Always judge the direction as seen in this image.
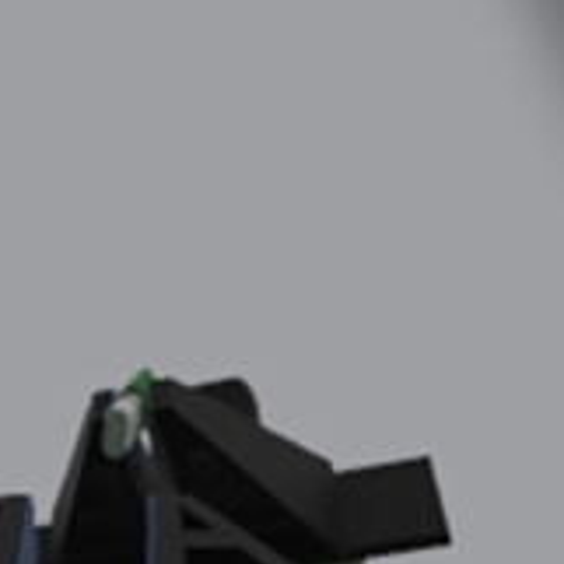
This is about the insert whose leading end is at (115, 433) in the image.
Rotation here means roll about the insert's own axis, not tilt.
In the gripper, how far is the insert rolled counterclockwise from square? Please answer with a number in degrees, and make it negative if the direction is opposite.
-19
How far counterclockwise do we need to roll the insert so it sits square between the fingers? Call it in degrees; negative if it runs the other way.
19
